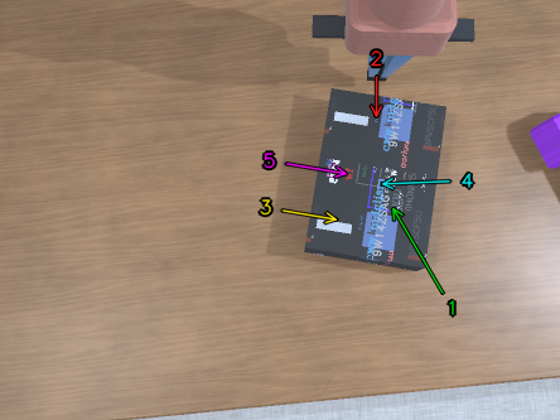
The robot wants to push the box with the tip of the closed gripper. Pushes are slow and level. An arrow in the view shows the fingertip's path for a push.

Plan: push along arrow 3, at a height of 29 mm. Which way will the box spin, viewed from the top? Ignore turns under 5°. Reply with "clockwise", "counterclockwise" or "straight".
counterclockwise
